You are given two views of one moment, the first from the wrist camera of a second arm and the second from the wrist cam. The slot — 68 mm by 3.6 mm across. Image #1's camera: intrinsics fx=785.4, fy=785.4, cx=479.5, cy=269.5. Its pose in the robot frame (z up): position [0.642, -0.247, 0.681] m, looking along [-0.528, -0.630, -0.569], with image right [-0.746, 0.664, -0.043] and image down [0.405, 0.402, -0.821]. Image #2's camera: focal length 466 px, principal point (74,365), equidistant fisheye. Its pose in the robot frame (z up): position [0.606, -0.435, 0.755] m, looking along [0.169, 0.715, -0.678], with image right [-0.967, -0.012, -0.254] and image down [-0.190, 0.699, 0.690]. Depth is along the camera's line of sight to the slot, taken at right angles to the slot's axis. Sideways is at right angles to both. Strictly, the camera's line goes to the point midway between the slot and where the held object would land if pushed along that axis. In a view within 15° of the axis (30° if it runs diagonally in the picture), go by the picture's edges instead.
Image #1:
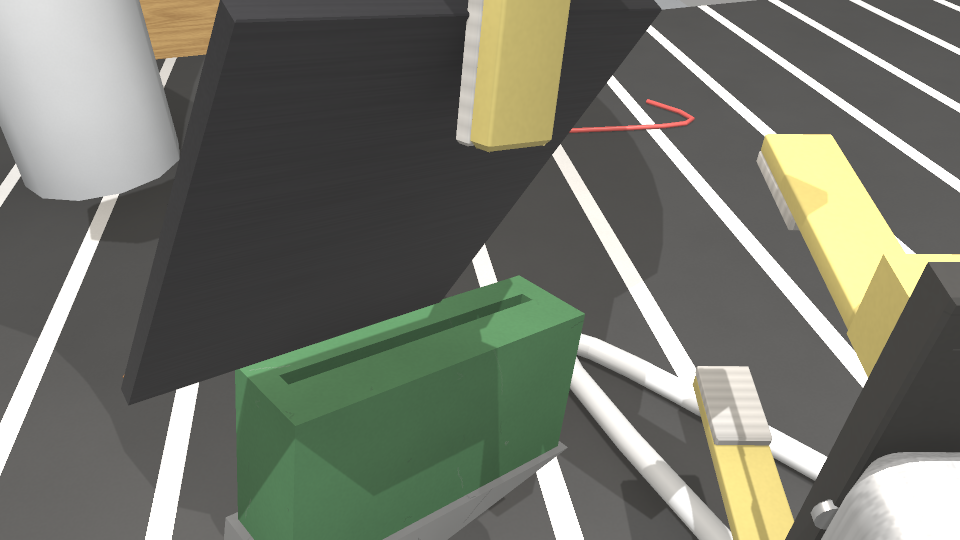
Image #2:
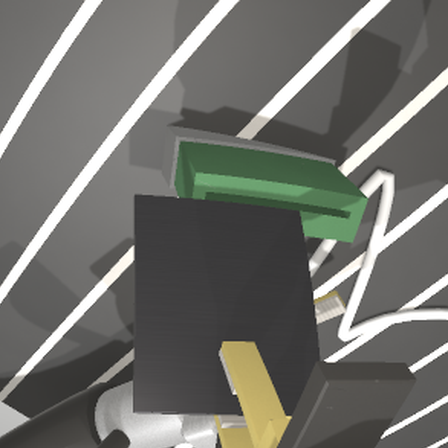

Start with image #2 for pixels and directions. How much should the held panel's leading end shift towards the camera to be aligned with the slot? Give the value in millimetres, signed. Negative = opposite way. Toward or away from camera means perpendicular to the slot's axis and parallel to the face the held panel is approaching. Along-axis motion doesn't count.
-20.1
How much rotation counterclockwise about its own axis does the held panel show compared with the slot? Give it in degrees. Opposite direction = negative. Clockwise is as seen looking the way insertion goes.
0
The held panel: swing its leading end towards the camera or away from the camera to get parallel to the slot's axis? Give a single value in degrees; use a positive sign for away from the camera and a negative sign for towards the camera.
+24
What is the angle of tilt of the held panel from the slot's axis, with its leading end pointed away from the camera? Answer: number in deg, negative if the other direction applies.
-24
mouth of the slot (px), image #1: (420,333)
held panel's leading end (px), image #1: (302,340)
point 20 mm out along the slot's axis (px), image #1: (428,252)
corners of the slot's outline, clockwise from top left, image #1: (279,375), (522,293), (532,299), (288,384)
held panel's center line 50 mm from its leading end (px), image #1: (394,174)
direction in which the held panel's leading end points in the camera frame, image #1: [-0.44, 0.56, 0.70]
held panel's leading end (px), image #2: (219,203)
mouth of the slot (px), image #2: (282,204)
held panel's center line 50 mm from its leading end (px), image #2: (230,323)
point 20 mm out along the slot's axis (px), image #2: (298,227)
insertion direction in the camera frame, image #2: [0.04, -0.71, 0.70]
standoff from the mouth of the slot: 7.4 mm
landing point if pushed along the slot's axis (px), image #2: (215,195)
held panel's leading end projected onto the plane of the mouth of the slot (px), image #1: (301,371)
